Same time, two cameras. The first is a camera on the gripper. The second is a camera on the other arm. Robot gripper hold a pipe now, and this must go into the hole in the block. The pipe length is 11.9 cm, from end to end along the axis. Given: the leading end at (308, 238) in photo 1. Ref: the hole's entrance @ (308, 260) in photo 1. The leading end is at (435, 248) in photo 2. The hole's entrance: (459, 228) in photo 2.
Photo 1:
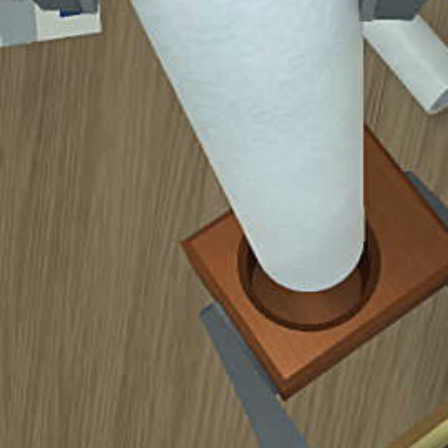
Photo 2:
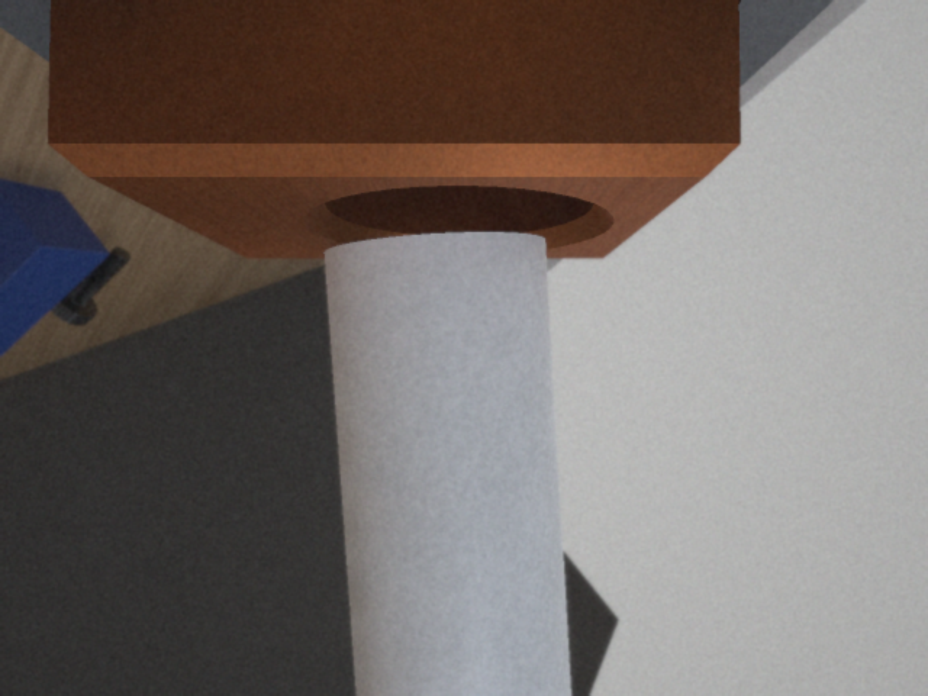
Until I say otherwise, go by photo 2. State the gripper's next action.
Tilt the pipe's back end 4° left and 4° toward the camera, pivoting on its leading end. Move the pipe 3 mm right and 4 mm toward the camera. Then push it straight in.
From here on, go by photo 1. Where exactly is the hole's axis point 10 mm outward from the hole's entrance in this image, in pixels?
(310, 248)
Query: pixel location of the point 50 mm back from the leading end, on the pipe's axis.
(285, 139)
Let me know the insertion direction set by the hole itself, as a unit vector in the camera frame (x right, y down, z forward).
[0.00, 0.26, 0.97]
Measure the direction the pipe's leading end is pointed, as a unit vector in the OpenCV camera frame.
[0.09, 0.28, 0.95]
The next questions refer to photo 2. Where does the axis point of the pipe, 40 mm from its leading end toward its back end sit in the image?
(458, 601)
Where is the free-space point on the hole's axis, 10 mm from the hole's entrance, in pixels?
(459, 323)
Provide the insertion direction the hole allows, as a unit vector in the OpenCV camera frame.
[0.00, -1.00, 0.03]
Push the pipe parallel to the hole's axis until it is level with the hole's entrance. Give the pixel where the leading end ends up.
(435, 235)
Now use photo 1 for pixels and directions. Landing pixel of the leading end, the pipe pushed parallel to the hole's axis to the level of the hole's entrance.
(308, 239)
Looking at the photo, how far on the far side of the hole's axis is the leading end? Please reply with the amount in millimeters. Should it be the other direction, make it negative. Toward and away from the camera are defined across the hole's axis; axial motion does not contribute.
+5
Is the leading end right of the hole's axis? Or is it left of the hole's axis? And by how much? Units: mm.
0 mm
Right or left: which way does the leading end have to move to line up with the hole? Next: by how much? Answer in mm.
0 mm
